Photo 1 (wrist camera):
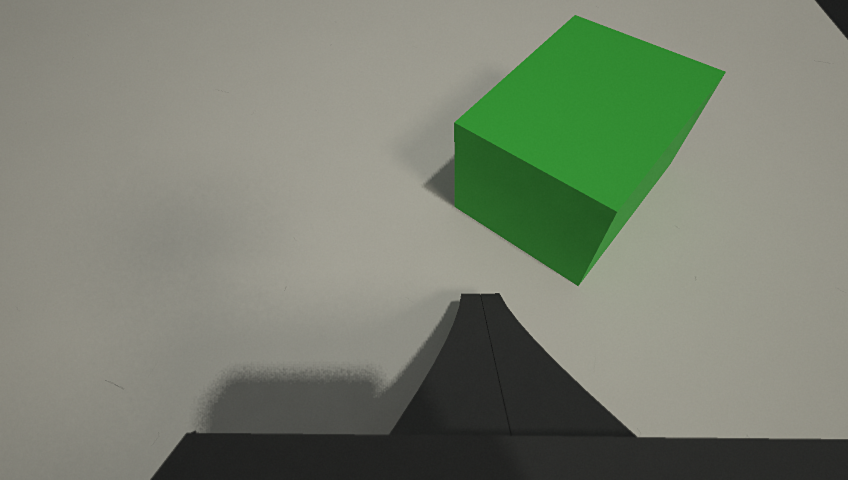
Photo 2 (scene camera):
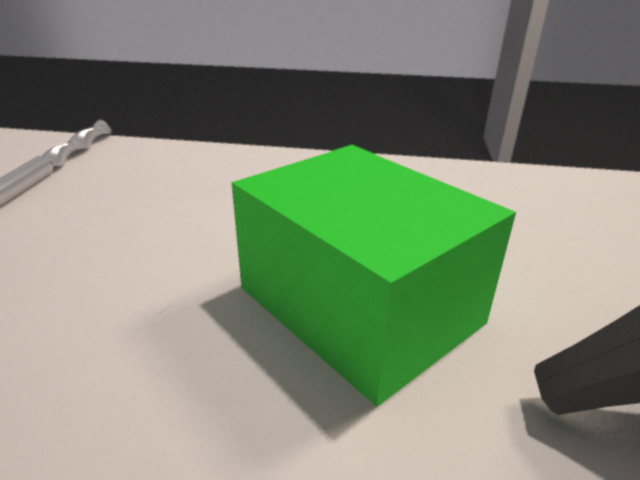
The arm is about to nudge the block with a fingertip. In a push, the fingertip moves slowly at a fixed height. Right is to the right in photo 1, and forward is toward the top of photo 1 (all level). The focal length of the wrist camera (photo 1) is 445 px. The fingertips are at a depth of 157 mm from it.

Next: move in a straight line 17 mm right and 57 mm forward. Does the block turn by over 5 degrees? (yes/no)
yes

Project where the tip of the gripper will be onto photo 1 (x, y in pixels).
(511, 175)

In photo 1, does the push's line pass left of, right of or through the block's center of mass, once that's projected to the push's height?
Left of it
